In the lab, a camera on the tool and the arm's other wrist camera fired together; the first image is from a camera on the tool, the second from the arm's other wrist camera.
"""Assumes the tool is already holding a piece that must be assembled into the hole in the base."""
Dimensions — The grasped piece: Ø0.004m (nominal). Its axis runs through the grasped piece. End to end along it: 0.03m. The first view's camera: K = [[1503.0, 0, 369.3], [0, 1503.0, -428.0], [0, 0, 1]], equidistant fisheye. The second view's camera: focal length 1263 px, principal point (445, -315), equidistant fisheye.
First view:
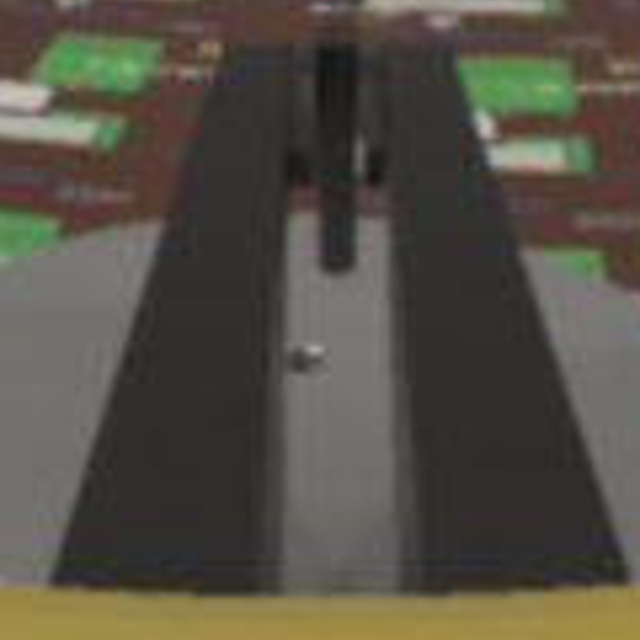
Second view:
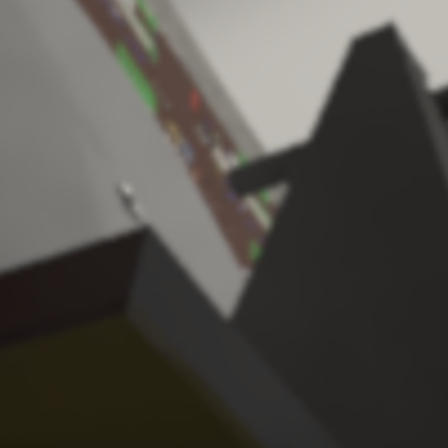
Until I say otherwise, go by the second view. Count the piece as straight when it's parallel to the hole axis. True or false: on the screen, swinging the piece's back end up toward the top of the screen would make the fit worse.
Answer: False
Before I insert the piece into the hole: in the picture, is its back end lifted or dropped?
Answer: Dropped
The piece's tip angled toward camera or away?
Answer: away
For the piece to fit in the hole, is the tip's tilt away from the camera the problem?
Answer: Yes
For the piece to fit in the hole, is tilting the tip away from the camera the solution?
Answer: No
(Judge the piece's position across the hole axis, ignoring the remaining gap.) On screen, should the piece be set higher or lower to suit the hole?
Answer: higher
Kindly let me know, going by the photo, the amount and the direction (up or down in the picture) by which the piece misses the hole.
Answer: Down, 3 mm
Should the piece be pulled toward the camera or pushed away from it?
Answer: pulled
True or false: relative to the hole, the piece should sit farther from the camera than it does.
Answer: False
